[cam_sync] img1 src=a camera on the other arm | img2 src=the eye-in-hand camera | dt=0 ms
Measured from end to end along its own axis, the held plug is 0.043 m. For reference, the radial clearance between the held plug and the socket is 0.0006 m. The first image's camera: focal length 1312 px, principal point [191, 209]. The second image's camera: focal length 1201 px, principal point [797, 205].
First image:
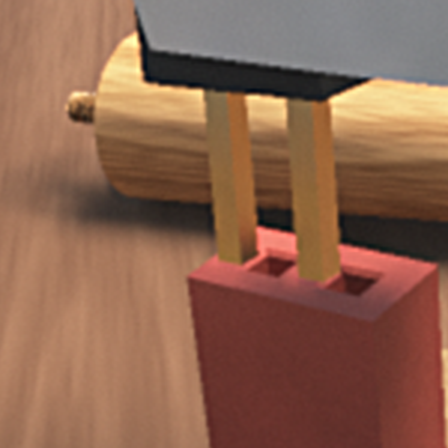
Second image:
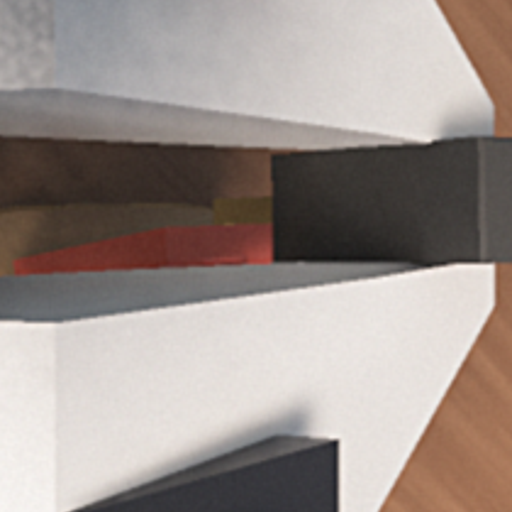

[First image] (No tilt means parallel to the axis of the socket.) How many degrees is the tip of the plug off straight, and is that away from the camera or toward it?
5°, toward the camera
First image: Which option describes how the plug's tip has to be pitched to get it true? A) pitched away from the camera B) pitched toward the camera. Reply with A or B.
A
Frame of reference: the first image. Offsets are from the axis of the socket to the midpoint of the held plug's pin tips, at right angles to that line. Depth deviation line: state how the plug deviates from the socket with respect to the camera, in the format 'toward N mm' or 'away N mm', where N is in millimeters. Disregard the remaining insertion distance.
toward 5.8 mm
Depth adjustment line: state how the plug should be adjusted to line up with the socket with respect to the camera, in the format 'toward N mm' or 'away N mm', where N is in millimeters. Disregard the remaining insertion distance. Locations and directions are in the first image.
away 5.8 mm
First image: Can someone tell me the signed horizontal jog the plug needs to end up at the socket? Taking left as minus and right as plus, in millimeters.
+2.6 mm
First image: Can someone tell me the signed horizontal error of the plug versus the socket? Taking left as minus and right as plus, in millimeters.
-2.6 mm
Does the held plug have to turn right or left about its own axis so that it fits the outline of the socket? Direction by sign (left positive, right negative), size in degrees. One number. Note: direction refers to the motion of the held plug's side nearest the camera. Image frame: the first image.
-1
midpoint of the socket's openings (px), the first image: [309, 270]
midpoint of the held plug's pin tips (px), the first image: [278, 266]
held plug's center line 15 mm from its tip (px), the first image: [264, 84]
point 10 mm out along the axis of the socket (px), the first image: [299, 162]
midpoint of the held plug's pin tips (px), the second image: [266, 211]
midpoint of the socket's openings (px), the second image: [266, 277]
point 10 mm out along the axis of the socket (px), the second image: [320, 269]
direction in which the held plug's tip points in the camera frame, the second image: [-0.80, 0.02, 0.59]
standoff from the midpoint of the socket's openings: 3.6 mm
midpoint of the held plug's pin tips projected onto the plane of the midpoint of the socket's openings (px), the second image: [248, 215]
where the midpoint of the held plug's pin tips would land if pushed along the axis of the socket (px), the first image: [282, 305]
